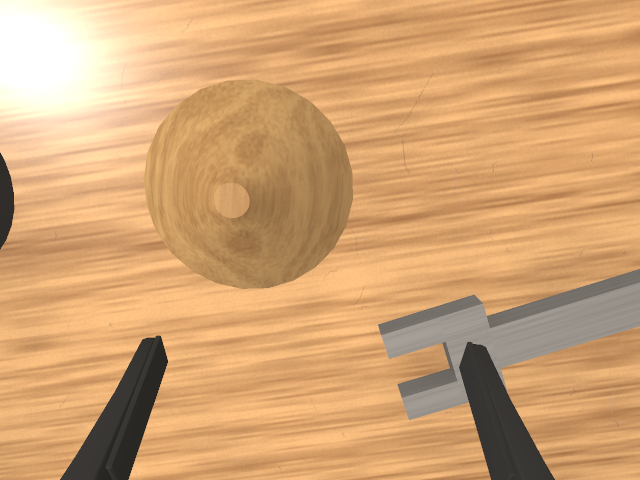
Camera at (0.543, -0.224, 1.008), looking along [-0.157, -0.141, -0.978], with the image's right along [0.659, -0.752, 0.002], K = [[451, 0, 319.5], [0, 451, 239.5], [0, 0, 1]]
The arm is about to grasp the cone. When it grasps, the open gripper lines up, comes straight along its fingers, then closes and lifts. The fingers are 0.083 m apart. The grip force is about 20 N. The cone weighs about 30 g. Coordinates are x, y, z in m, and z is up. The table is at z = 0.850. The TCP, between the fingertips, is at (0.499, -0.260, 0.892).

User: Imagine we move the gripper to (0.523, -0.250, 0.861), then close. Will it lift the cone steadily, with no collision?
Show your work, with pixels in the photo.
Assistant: Open fingertips: (215, 239) and (463, 245)
Their height above the table: 0.011 m
Way in: a finger hits the cone at (208, 238).
Answer: No.
